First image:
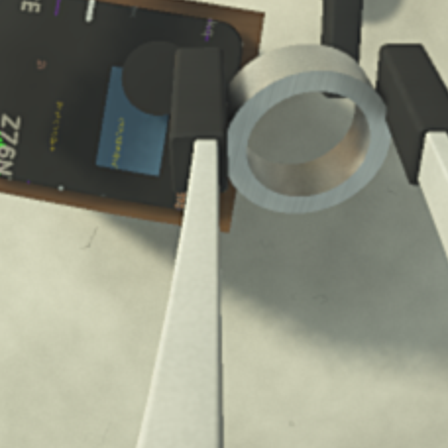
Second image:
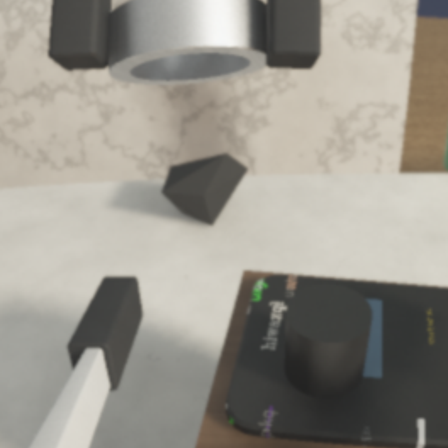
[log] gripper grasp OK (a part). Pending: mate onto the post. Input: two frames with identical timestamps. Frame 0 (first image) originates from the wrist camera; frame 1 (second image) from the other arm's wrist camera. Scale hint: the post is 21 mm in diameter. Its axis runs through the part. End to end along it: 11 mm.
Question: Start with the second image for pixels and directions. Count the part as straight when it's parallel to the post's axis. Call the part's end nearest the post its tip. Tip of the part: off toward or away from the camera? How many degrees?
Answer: Toward, 31°

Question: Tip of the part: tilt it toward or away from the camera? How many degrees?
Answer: Away, 31°

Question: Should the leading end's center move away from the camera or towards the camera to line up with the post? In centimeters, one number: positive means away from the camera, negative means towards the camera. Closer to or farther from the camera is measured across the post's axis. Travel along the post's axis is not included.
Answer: -0.90

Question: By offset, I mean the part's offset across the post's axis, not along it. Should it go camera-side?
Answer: Yes.

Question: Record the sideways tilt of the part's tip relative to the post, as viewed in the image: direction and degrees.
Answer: Right, 4°

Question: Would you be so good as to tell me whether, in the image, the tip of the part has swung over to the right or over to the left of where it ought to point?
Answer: It has swung 4° over to the right.
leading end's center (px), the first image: (297, 115)
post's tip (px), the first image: (158, 78)
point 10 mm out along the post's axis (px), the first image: (157, 77)
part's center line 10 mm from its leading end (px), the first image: (308, 143)
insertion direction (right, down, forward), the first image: [-0.02, 0.07, 1.00]
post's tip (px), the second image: (329, 311)
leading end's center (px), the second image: (190, 68)
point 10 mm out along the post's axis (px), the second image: (331, 279)
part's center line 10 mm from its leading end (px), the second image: (187, 21)
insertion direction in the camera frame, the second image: [0.01, 0.78, 0.63]
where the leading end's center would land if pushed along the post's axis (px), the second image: (208, 288)
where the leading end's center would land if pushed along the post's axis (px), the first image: (263, 112)
